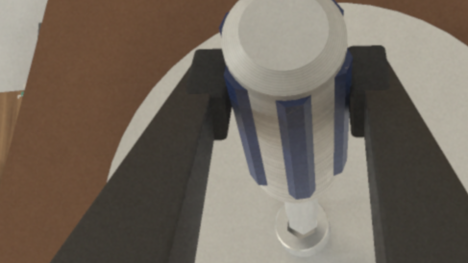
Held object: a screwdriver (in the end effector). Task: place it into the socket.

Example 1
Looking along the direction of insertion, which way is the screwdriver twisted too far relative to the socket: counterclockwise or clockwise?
counterclockwise
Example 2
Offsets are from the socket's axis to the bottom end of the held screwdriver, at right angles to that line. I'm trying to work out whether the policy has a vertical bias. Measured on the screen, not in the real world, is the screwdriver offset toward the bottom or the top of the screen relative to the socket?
Bottom
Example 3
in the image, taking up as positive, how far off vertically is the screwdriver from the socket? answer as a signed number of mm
-1 mm
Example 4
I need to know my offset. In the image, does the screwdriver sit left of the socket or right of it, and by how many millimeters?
Right of it, 1 mm
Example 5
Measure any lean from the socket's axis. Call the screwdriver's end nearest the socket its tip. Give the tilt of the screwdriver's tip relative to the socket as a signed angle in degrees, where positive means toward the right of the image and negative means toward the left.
-4°
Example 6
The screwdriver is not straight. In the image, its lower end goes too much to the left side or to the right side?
left
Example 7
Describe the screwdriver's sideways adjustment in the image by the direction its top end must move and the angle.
Left, 4°
